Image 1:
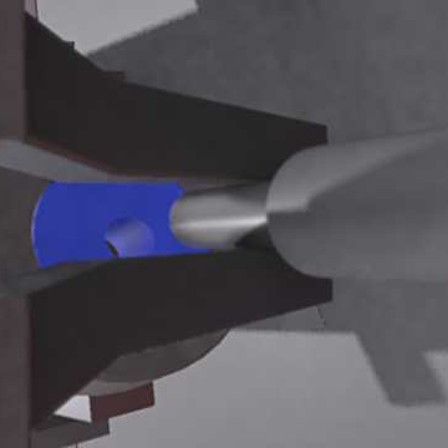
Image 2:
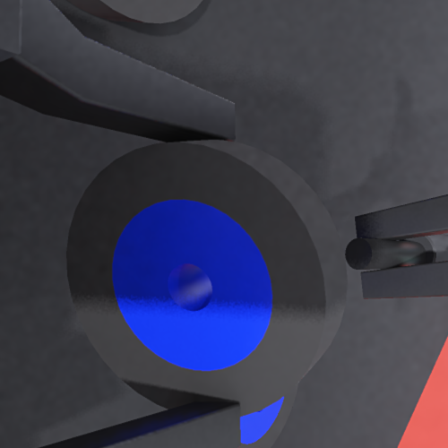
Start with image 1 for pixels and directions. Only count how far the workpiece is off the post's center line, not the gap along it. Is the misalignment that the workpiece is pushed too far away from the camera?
Yes
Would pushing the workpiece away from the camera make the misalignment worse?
Yes
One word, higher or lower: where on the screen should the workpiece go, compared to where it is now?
higher
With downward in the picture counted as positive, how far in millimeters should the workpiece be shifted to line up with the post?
-3 mm
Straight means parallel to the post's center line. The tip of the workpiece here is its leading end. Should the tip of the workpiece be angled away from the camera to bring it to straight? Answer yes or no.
no
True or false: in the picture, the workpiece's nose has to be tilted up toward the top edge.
False
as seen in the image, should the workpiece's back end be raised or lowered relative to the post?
it should be raised.
